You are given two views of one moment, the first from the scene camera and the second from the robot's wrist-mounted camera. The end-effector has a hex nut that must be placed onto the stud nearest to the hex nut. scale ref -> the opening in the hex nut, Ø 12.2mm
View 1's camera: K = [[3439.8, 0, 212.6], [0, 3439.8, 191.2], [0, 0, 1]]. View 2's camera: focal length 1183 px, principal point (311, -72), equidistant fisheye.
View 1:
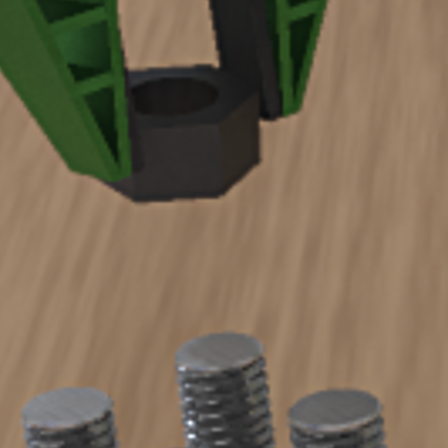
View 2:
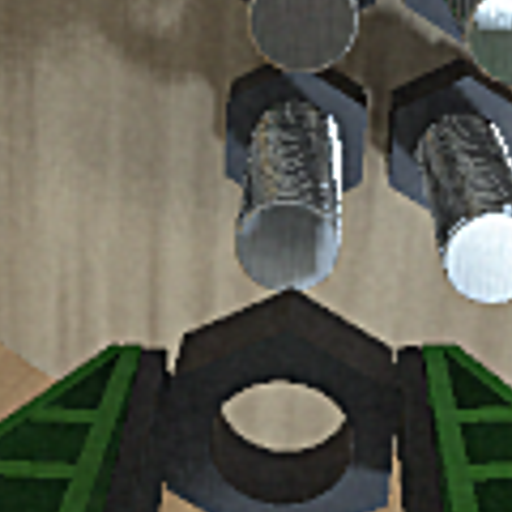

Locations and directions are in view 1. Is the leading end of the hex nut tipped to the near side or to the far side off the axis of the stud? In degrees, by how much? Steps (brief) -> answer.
Leading end at (175, 169)
10 mm back along its center line: (170, 97)
If it were straight, that would be at (165, 95)
The difference has a component of 2.1 px to the near side
At about 2.55 px/mm, that's 2.1 / 2.55 = 0.8 mm
Its tail end leans asin(0.8 / 10) = 5° that way, so its leading end points to the far side
Answer: far side, 5°
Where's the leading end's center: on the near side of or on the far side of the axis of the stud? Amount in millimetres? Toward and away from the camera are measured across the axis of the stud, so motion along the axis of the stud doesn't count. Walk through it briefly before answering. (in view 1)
View 1: leading end at (175, 169), stud at (218, 349)
View 2: leading end at (284, 394), stud at (287, 248)
Let g be the gap along the axis, d the offset away from view 1's camera, and s the offset to the right in view 1
s ≈ -2.7 mm
In view 1 it looks 23.3 mm out along the axis: 0.92 g + 0.39 d = 23.3
In view 2 it looks 13.8 mm out along the axis: 0.42 g + 0.79 d - 0.45 s = 13.8
Solving: g = 24.0 mm, d = 3.2 mm
Answer: far side, 3.2 mm
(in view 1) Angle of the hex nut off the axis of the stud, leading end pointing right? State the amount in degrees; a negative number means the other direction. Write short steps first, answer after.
Leading end at (175, 169)
10 mm back along its center line: (170, 97)
If it were straight, that would be at (165, 95)
The difference has a component of 4.6 px right
At about 7.94 px/mm, that's 4.6 / 7.94 = 0.6 mm
Its tail end leans asin(0.6 / 10) = 3° that way, so its leading end points left
Answer: -3
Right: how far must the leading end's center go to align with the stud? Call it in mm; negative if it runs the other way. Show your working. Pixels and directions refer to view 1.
Leading end at (175, 169), stud at (218, 349)
Gap along the axis ≈ 24.0 mm
Pushed straight on, it lands at (196, 342)
Its miss has a component of 20.6 px left
Scale that way ≈ 7.74 px/mm
Offset = 20.6 / 7.74 = 2.7 mm
Answer: +2.7
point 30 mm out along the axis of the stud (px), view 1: (191, 131)
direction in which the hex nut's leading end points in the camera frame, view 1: [0.05, 0.90, 0.42]
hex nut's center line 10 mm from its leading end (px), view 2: (281, 444)
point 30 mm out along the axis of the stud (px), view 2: (277, 390)
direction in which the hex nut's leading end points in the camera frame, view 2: [0.01, -0.06, 1.00]
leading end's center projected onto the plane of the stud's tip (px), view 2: (291, 281)
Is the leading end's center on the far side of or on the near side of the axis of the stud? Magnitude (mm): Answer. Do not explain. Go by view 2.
far side, 4.1 mm
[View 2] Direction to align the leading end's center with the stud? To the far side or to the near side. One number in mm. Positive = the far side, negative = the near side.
-4.1
